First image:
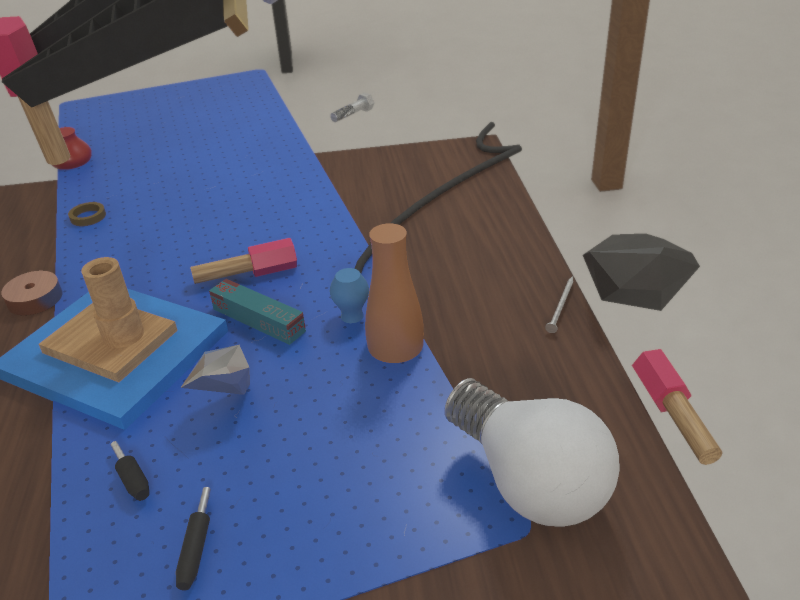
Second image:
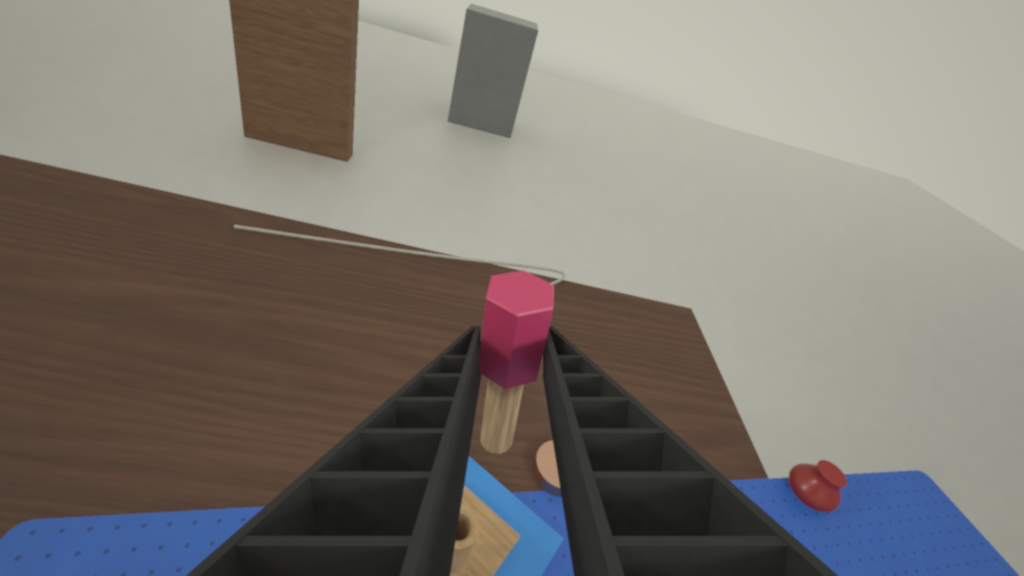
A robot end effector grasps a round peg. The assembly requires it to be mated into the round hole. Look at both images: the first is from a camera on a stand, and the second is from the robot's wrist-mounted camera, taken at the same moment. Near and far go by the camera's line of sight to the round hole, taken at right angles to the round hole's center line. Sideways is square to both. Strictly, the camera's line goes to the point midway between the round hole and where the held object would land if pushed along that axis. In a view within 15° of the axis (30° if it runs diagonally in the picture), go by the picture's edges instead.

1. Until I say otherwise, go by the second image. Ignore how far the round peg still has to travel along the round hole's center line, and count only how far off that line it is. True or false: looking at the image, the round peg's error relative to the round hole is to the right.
True
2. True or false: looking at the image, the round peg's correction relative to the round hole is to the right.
False
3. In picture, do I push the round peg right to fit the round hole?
No
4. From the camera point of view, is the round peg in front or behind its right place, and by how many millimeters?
Behind, 3.0 mm
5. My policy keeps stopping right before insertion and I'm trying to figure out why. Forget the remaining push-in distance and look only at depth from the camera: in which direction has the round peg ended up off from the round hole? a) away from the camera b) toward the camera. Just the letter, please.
a
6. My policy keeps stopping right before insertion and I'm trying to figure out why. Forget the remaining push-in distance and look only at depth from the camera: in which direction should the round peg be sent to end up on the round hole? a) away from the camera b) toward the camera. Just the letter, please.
b
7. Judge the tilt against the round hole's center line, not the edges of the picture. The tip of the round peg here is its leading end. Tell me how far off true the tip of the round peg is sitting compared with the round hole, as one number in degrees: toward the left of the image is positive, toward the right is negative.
-8°
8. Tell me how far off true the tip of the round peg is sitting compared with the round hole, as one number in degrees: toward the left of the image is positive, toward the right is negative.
-8°
